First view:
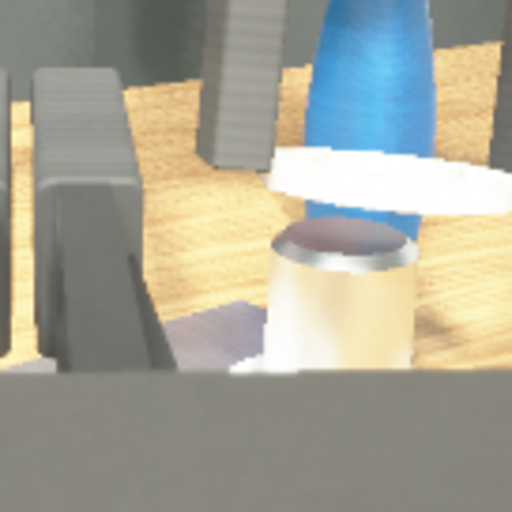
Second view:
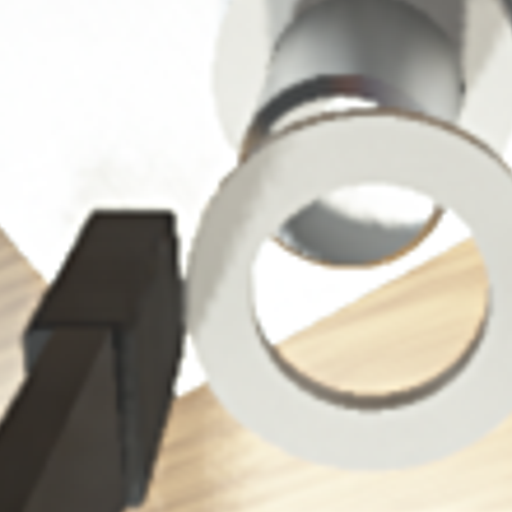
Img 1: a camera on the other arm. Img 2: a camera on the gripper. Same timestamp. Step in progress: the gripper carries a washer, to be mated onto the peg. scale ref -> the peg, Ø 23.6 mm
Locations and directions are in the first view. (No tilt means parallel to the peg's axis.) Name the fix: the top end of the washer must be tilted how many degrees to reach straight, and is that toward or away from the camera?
10 degrees toward the camera
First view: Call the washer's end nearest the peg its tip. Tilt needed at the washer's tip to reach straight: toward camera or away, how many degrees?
Away, 10°
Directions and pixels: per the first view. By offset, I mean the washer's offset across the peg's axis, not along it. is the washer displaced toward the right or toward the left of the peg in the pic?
toward the right
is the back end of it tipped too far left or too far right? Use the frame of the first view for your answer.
right
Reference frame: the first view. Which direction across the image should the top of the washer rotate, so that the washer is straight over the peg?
Left
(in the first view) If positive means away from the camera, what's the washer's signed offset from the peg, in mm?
-6.1 mm
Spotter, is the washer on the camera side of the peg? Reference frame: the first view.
Yes
